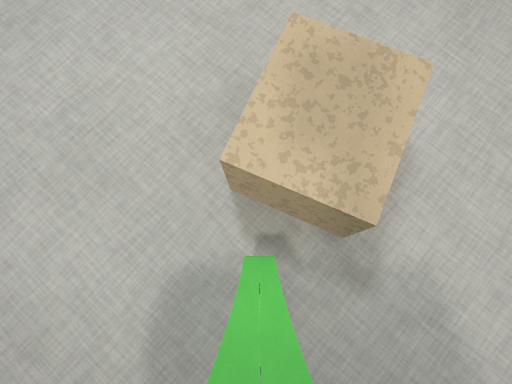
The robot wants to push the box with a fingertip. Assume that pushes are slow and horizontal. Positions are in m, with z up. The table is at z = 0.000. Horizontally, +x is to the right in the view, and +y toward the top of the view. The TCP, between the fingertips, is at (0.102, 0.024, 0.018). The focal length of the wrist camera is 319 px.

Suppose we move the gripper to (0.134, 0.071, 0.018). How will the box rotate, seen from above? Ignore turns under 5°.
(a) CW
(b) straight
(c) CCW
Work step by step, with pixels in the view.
The push goes from (259, 262) to (333, 152).
In the view, it goes mostly up.
The center of mass is at (319, 134). Projected to the push's height, it's at (318, 138).
The push's line passes right of the center of mass.
Pushing up, right of the center of mass, turns it counterclockwise.
Answer: c

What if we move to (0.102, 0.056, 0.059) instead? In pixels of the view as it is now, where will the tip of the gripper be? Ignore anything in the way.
(259, 151)

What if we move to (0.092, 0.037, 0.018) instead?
(235, 229)

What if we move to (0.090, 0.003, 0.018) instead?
(229, 315)
